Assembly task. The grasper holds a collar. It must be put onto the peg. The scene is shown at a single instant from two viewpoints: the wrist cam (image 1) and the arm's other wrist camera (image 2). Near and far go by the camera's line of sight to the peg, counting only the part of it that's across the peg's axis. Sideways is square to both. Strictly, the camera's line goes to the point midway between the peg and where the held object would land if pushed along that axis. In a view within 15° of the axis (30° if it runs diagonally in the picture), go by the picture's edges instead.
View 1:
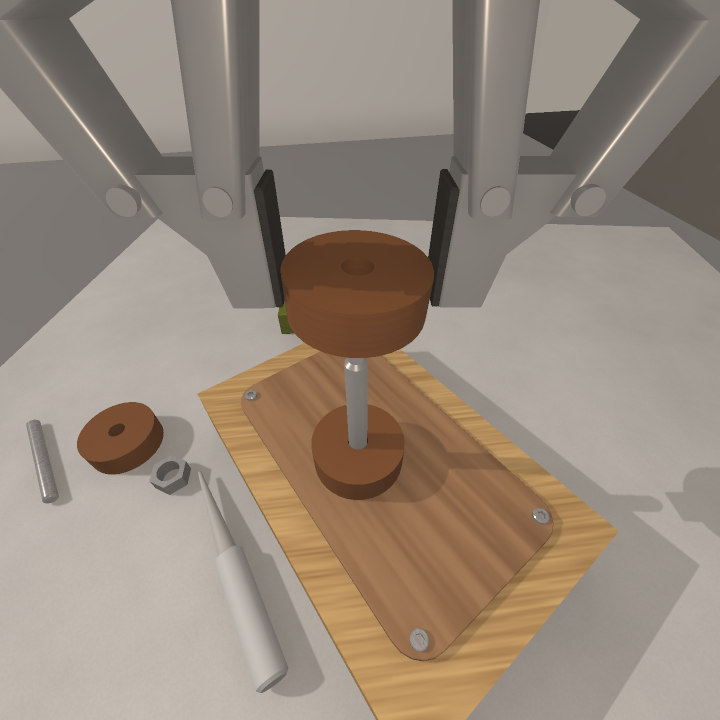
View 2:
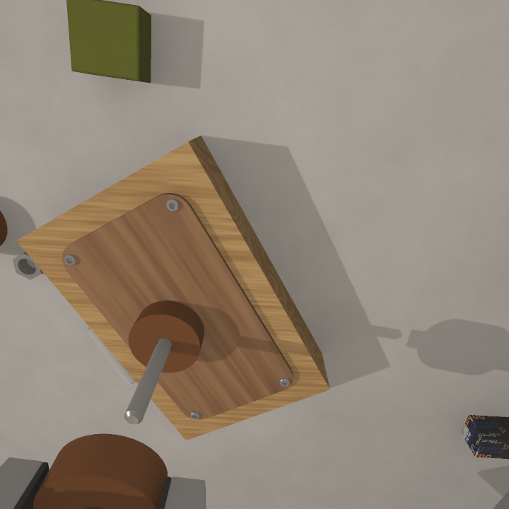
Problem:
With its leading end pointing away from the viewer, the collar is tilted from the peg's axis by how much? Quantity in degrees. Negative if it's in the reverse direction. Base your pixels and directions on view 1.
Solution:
+1
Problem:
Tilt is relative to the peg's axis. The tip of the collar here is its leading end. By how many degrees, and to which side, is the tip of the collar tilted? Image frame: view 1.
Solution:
2° to the left
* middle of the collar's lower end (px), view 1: [356, 309]
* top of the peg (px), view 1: [355, 359]
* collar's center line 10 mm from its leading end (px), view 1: [357, 270]
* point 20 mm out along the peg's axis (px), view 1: [354, 294]
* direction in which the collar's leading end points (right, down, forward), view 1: [-0.03, 0.69, 0.72]
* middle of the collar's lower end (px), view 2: [112, 470]
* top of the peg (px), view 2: [132, 420]
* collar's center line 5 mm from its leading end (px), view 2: [105, 489]
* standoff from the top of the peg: 16 mm
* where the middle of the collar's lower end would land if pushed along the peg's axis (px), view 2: [133, 421]
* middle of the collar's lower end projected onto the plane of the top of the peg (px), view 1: [357, 360]
